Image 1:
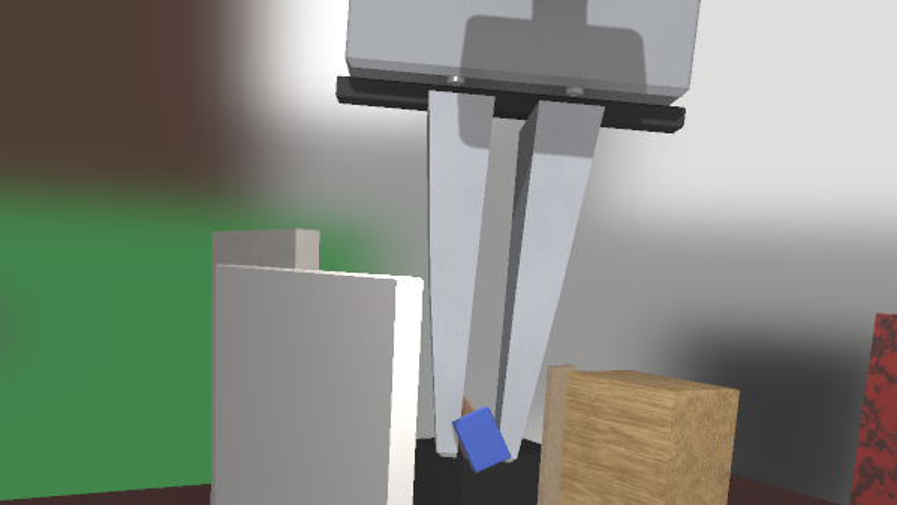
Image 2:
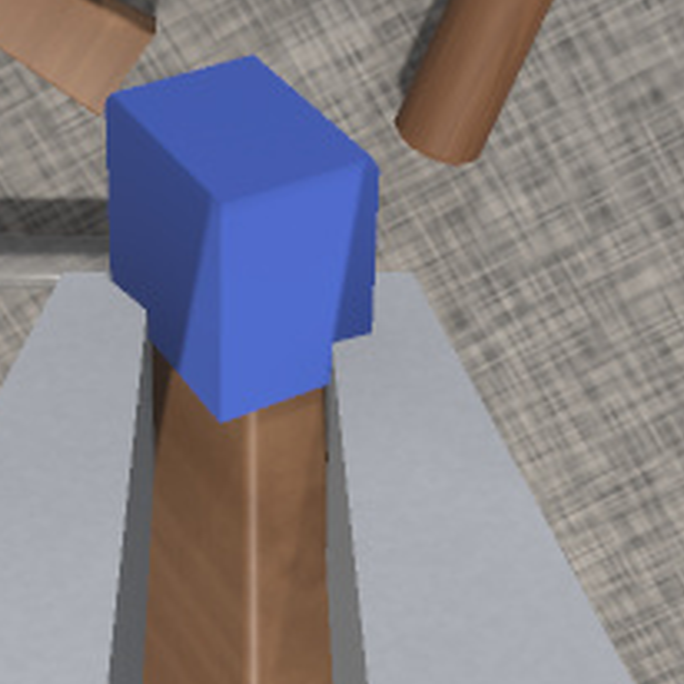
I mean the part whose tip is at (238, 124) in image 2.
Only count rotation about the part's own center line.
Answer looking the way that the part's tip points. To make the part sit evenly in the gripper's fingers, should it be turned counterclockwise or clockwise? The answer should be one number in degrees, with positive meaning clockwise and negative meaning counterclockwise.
-29
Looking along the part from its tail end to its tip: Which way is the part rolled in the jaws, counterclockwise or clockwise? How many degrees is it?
29 degrees clockwise
